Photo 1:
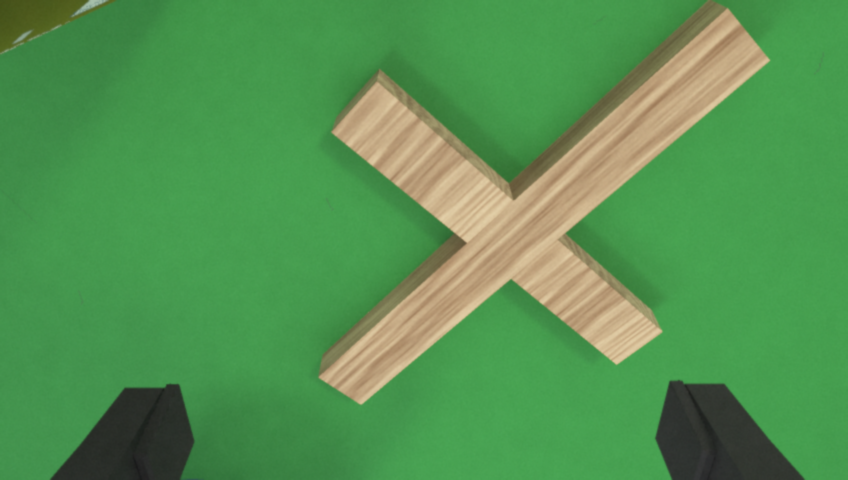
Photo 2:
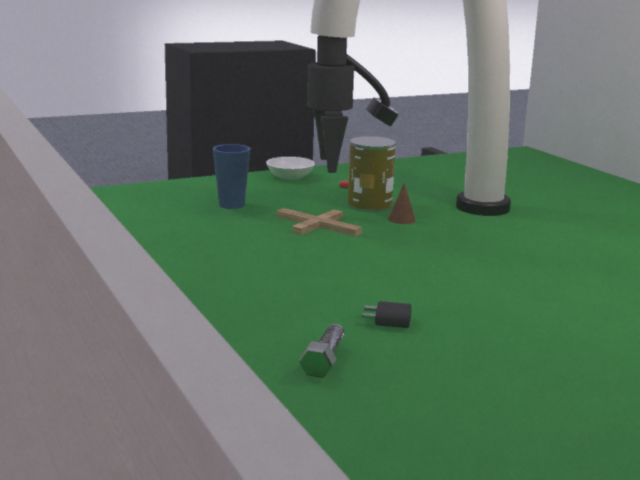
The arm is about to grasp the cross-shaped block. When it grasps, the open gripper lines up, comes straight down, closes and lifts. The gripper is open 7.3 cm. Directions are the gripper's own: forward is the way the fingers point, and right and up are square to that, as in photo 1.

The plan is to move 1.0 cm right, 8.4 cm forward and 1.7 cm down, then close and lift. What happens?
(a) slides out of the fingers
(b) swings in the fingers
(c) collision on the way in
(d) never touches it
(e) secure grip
e

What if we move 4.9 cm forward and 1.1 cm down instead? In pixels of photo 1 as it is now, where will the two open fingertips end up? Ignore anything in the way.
(264, 290) and (583, 287)

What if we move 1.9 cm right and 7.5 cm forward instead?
(353, 193) and (639, 191)

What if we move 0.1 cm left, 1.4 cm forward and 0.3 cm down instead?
(211, 367) and (628, 364)

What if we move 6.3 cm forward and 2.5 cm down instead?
(283, 302) and (564, 300)

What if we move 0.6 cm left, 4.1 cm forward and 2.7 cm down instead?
(241, 364) and (557, 362)

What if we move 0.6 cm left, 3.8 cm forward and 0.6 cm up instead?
(213, 253) and (577, 250)

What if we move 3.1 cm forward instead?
(237, 295) and (610, 293)

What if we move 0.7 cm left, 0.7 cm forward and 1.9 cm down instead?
(181, 457) and (589, 454)
